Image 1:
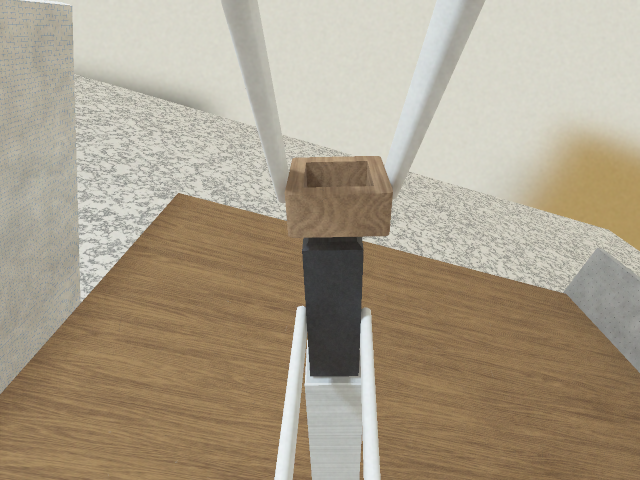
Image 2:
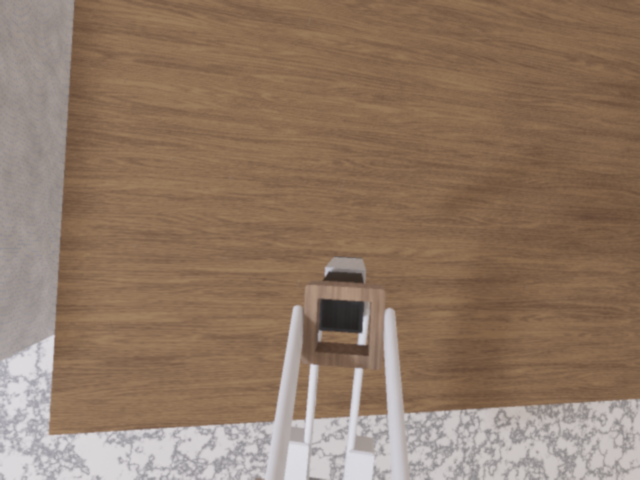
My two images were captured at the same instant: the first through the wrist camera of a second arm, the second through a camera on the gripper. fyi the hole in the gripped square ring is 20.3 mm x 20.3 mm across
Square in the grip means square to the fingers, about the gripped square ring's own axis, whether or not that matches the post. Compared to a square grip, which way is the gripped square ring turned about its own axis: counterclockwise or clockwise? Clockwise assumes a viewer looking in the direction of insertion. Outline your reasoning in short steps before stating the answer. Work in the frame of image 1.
Across its leading end, its midline runs from [291, 214] to [383, 212]
Square in the fingers, that would run from [291, 215] to [383, 212]
So it's rolled about 2° clockwise
=> Clockwise

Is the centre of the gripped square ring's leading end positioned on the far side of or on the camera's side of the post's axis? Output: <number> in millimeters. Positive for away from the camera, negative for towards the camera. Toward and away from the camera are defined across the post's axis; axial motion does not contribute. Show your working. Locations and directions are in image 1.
Leading end at [337, 213], post at [332, 229]
Gap along the axis ≈ 7.1 mm
Pushed straight on, it lands at [337, 232]
Its miss has a component of 2.7 px towards the camera
Scale that way ≈ 1.5 px/mm
Offset = 2.7 / 1.5 = 1.8 mm
=> -1.8
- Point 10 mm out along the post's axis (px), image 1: [332, 203]
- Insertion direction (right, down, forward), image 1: [0.03, 0.85, 0.53]
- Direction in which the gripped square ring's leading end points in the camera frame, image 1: [0.03, 0.85, 0.53]
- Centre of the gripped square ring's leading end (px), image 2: [344, 318]
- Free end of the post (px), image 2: [340, 310]
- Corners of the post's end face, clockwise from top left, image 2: [323, 290], [360, 293], [358, 330], [321, 327]
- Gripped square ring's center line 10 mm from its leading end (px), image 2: [343, 324]
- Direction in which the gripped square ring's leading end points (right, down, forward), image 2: [0.09, -0.02, 1.00]
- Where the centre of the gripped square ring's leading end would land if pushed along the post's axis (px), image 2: [344, 314]

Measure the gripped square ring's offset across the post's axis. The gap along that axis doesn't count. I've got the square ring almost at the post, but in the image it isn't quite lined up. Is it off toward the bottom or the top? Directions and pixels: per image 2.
bottom

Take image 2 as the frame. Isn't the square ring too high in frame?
No

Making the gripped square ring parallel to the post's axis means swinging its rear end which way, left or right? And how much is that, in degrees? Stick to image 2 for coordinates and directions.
0°

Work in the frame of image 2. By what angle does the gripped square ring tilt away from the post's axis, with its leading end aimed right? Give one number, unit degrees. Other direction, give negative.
0
